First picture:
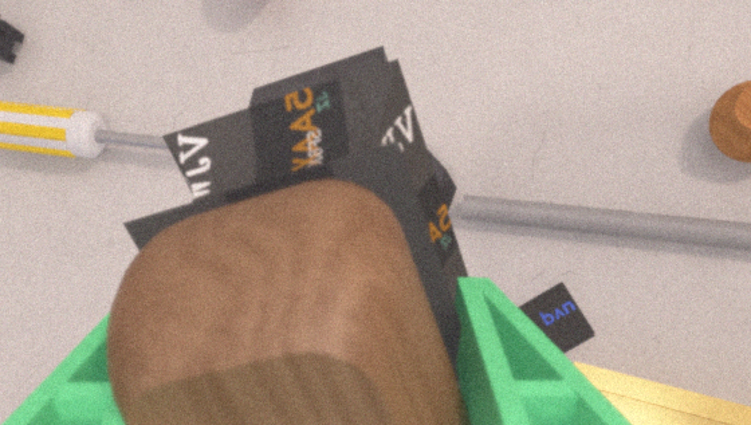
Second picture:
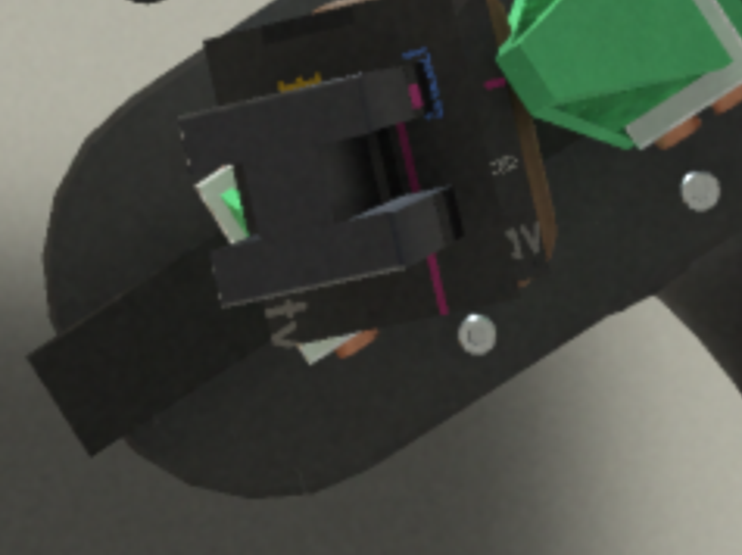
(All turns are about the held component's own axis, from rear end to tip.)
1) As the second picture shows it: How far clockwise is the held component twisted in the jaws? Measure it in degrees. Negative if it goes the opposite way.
20
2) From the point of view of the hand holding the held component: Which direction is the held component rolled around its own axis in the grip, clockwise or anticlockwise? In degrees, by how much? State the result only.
20° anticlockwise
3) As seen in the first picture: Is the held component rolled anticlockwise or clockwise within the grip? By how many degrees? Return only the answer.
20° anticlockwise
